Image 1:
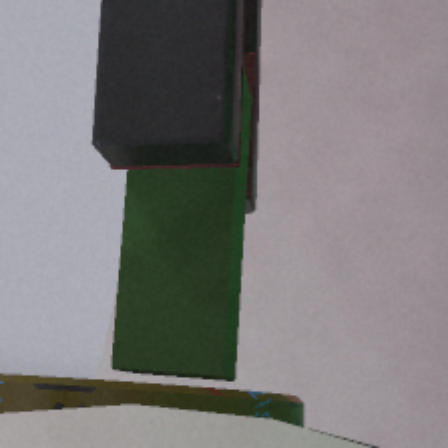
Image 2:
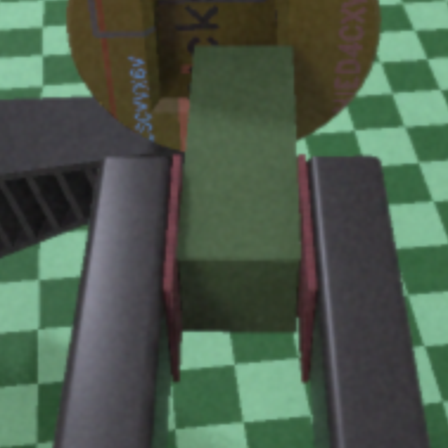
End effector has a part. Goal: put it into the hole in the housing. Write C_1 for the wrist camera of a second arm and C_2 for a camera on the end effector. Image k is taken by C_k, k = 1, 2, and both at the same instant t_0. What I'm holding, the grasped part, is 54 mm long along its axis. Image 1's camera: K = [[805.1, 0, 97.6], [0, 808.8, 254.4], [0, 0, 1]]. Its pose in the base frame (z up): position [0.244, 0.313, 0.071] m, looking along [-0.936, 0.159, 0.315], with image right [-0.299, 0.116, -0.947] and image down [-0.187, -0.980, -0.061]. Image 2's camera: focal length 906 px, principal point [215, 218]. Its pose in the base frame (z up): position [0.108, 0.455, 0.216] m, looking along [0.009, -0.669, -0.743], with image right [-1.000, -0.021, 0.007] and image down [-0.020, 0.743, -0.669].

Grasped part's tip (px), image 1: [175, 375]
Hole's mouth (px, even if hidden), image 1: [140, 386]
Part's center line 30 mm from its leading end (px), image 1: [187, 206]
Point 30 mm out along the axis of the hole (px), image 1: [150, 212]
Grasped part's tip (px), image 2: [243, 83]
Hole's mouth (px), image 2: [216, 56]
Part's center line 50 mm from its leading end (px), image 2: [239, 279]
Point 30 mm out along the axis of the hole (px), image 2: [212, 158]
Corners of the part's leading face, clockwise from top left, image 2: [194, 44], [292, 44], [288, 120], [198, 119]
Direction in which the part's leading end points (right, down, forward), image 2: [0.03, -0.72, 0.69]
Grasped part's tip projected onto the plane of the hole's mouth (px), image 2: [243, 76]
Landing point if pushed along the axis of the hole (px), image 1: [175, 388]
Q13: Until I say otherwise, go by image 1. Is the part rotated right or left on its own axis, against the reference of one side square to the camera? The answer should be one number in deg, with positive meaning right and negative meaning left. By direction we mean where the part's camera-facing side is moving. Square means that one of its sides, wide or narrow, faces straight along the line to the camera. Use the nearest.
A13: -10
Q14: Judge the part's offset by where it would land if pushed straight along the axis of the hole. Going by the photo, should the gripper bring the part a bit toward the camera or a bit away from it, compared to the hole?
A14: A bit toward the camera, 4 mm.
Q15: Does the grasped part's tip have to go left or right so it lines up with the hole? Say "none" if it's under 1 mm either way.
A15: Left
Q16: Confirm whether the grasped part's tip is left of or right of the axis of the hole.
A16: Right
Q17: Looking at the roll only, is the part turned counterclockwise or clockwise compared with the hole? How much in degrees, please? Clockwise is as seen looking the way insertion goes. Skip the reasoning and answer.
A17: 0°
